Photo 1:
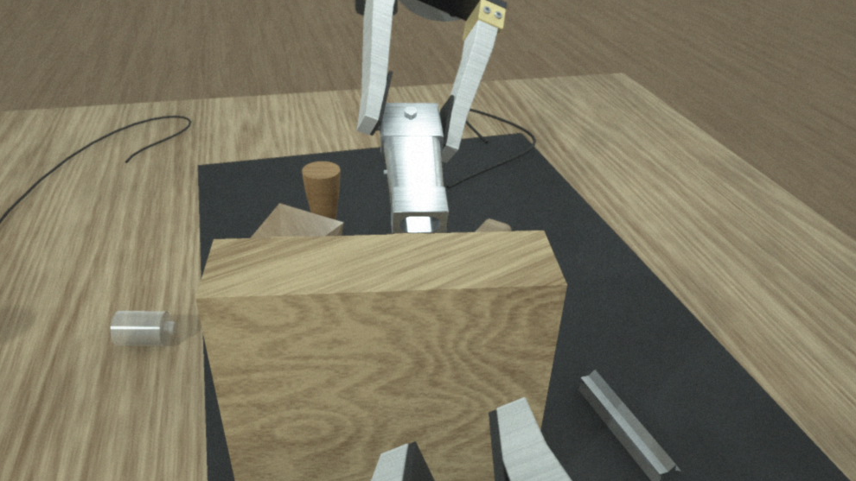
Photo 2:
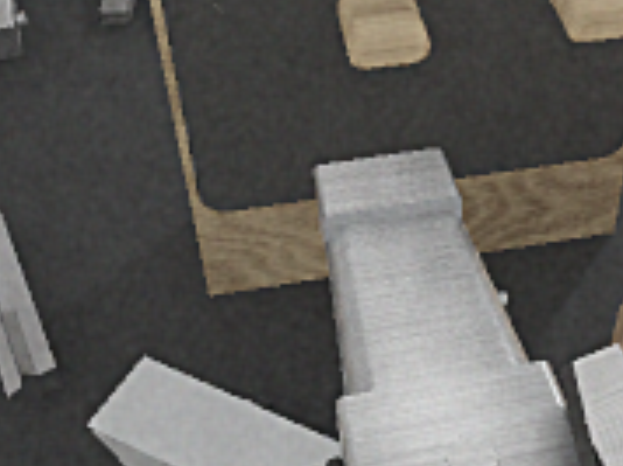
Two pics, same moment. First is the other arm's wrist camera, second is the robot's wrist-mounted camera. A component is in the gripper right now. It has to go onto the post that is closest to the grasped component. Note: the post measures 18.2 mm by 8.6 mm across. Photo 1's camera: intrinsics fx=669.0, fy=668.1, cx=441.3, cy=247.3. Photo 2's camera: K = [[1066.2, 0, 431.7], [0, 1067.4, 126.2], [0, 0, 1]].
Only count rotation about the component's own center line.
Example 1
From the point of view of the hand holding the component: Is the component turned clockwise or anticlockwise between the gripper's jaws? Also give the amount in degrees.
clockwise, 21 degrees
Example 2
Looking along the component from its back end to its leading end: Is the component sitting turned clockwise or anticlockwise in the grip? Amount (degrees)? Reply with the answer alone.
clockwise, 21 degrees
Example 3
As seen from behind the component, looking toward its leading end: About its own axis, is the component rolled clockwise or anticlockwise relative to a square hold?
clockwise
